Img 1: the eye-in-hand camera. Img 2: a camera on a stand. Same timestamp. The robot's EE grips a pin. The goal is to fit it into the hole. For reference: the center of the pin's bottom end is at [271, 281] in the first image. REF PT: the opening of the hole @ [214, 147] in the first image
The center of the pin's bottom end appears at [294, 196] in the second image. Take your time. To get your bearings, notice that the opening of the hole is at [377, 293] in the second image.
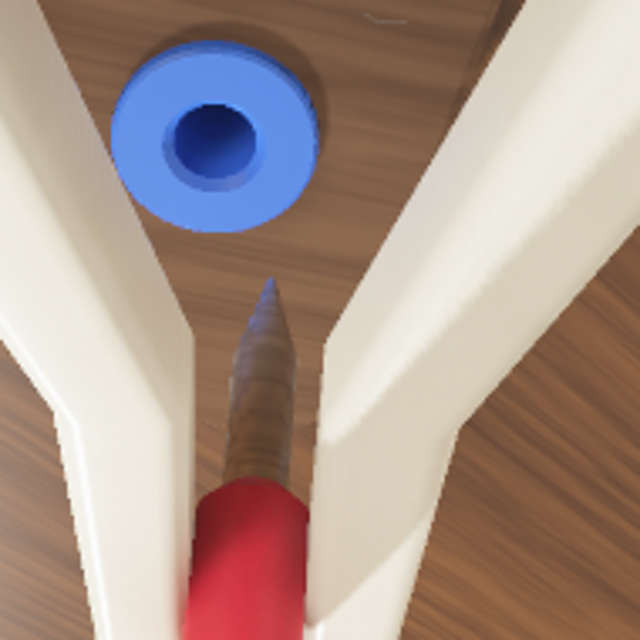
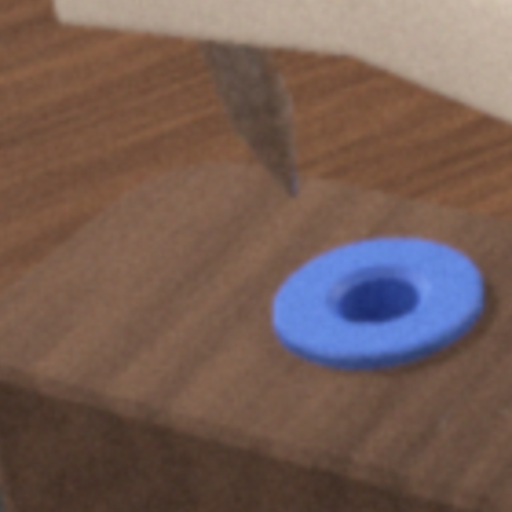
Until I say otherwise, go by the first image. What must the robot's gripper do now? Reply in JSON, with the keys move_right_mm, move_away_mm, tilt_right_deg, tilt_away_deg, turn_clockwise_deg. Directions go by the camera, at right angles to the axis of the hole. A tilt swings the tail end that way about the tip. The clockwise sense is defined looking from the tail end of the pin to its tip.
{"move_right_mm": -6.5, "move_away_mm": -3.8, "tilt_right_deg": 1, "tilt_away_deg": -14, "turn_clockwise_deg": 0}
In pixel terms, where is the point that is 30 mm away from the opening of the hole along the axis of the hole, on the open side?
[193, 354]
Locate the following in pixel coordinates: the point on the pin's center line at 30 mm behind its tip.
[248, 566]
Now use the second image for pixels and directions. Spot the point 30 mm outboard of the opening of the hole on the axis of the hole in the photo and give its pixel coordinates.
[340, 23]
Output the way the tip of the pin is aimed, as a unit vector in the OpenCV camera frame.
[0.26, 0.89, 0.36]
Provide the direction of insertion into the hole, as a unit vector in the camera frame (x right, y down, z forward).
[0.04, 0.90, 0.44]
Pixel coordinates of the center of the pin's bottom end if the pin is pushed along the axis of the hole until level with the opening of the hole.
[313, 327]
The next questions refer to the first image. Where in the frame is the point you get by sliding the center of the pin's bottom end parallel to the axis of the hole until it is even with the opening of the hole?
[277, 186]
